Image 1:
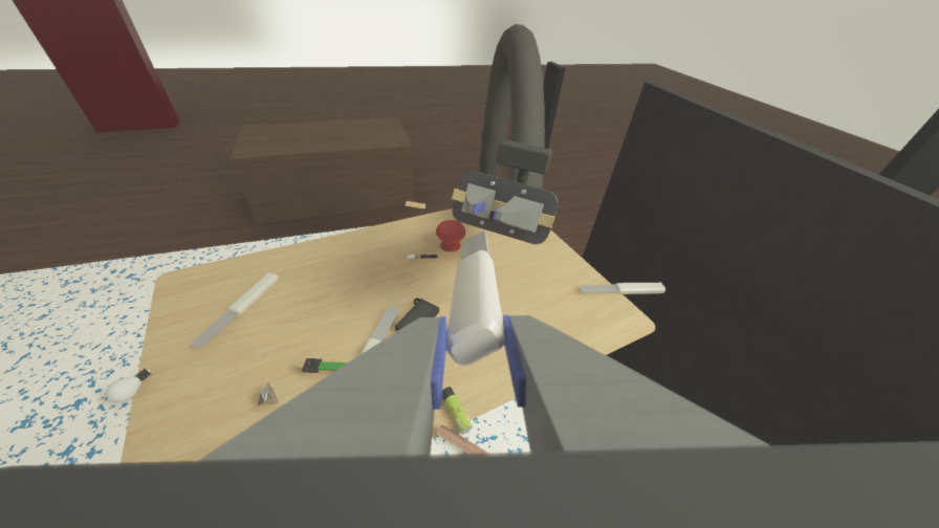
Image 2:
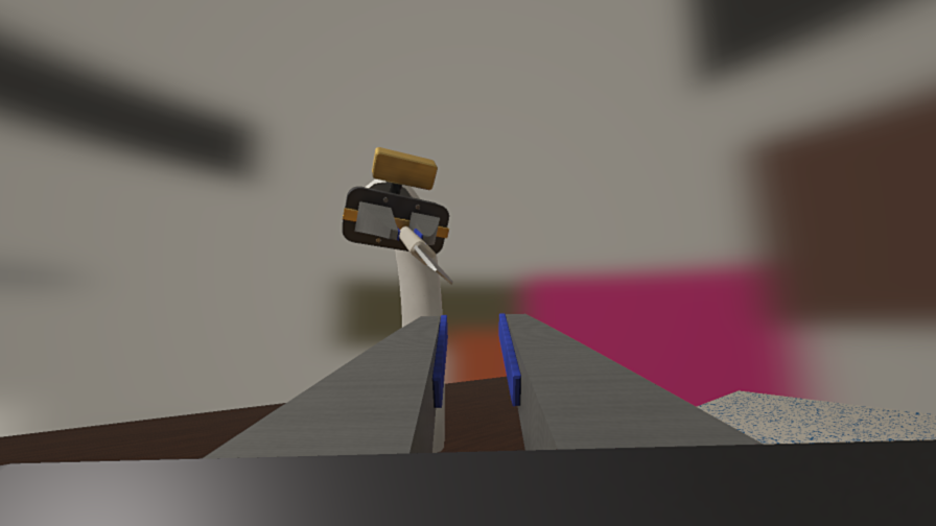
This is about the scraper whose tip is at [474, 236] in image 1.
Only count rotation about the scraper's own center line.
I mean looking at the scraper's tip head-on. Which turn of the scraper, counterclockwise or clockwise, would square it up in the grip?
Counterclockwise
